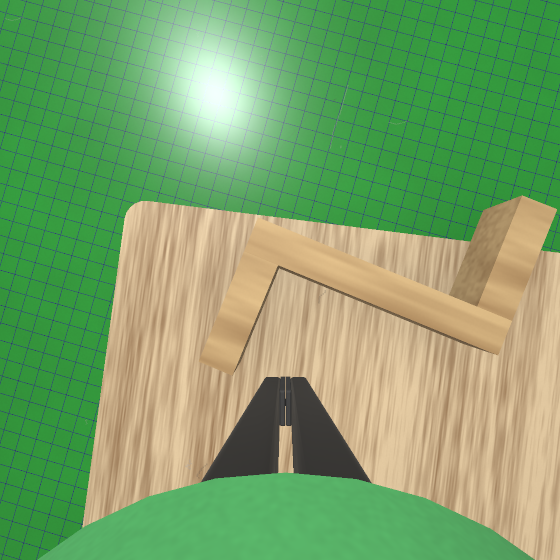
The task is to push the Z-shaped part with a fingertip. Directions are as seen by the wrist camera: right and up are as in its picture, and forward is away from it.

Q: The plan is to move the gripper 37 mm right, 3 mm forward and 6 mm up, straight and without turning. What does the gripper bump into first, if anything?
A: Nothing

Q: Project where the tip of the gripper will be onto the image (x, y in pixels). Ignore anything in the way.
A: (369, 376)

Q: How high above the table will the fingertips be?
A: 14 mm
